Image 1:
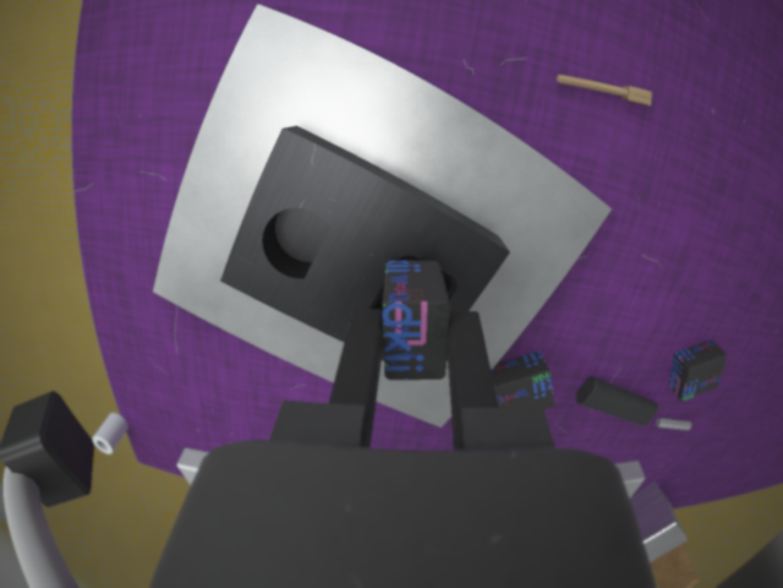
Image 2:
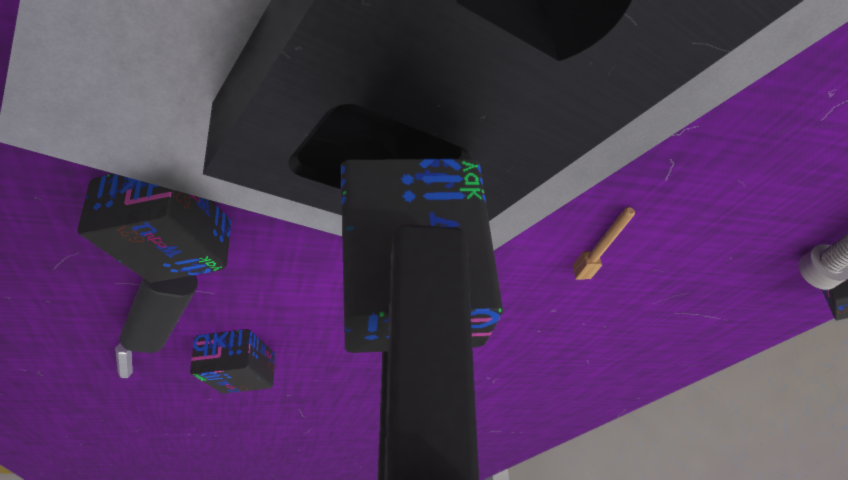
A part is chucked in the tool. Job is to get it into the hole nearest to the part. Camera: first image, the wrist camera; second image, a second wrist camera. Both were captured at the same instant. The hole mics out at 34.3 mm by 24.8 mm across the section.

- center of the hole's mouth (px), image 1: [410, 301]
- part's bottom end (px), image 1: [412, 295]
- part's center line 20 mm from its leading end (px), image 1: [414, 319]
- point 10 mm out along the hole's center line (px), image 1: [411, 313]
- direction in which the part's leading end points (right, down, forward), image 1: [0.02, -0.43, 0.90]
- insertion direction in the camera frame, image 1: [0.02, -0.45, 0.90]
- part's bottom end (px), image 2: [407, 186]
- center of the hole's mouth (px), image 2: [380, 162]
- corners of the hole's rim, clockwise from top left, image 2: [342, 105], [469, 157], [410, 206], [291, 168]
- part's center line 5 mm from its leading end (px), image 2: [409, 204]
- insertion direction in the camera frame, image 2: [-0.07, -0.86, 0.50]
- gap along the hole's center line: 7 mm
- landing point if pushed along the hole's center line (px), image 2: [406, 164]
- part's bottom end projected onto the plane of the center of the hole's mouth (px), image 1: [412, 289]

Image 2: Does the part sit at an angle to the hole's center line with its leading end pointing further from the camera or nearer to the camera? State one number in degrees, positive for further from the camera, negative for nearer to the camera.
0

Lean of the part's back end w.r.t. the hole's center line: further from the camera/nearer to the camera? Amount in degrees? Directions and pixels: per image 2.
0°

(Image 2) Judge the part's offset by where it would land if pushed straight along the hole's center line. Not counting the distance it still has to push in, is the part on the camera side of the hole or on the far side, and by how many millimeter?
On the far side, 1 mm.

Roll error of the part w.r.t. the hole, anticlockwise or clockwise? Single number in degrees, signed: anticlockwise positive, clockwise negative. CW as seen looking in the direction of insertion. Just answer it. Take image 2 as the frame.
30

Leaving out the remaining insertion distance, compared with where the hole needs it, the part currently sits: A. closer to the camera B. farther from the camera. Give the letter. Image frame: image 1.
A

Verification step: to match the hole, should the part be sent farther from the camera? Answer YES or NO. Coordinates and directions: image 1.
YES
